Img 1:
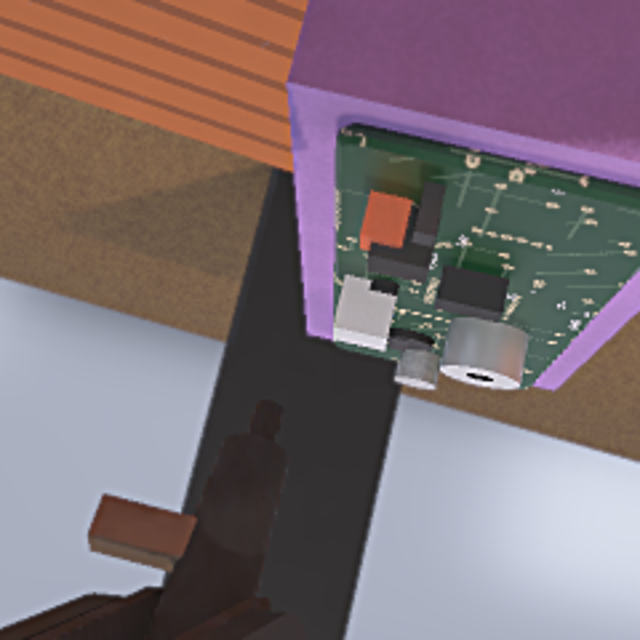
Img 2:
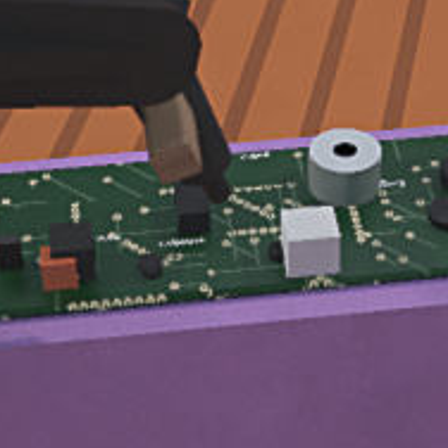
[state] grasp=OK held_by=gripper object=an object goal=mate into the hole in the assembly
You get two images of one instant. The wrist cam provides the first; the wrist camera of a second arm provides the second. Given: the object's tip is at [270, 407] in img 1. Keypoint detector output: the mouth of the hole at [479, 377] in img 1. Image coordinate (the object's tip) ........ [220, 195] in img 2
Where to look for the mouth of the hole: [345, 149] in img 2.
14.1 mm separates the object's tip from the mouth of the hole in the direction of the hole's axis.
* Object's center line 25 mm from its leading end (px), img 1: [209, 597]
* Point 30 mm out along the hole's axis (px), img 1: [436, 587]
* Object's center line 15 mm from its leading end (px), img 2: [179, 119]
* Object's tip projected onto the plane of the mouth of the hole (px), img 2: [224, 268]
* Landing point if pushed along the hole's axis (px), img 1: [297, 299]
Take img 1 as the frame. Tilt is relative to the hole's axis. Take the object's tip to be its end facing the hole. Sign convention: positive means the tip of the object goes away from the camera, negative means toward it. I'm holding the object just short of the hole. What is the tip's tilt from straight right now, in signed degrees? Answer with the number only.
20
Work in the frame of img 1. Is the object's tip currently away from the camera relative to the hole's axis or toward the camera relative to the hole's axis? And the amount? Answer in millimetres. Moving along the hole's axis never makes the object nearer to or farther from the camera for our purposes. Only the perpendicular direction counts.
Toward, 22.8 mm
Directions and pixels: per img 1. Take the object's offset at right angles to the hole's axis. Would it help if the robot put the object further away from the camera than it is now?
Yes
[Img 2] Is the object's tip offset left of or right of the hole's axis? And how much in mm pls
Left, 18.9 mm
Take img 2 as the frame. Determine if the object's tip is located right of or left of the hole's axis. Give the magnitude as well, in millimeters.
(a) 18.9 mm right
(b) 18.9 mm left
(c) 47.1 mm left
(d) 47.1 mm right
b
